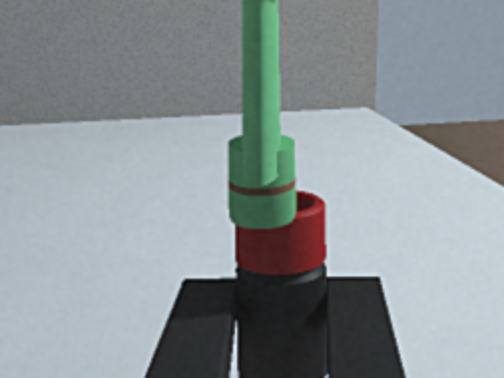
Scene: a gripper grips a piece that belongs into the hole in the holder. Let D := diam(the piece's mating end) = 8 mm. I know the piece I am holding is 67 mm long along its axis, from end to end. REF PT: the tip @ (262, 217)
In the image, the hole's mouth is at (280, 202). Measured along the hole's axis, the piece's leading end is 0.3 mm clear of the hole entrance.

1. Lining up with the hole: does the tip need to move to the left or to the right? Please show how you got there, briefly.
Tip at (262, 217), hole at (280, 202)
Gap along the axis ≈ 0.3 mm
Pushed straight in, it lands at (262, 219)
Its miss has a component of 18.1 px to the left
Scale that way ≈ 8.14 px/mm
Offset = 18.1 / 8.14 = 2.2 mm
Answer: Right

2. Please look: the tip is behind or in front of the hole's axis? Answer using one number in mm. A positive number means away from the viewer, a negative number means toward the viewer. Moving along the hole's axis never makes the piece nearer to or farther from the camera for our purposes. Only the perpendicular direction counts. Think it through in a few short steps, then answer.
Tip at (262, 217), hole at (280, 202)
Gap along the axis ≈ 0.3 mm
Pushed straight in, it lands at (262, 219)
Its miss has a component of 17.1 px toward the viewer
Scale that way ≈ 2.56 px/mm
Offset = 17.1 / 2.56 = 6.7 mm
Answer: -6.7

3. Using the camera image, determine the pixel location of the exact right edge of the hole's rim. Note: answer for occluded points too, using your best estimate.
(312, 201)

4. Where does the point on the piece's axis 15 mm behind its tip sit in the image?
(261, 95)

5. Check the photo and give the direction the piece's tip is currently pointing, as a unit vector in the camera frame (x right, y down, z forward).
[0.00, 0.99, 0.17]

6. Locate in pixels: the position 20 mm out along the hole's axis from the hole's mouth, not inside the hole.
(277, 46)
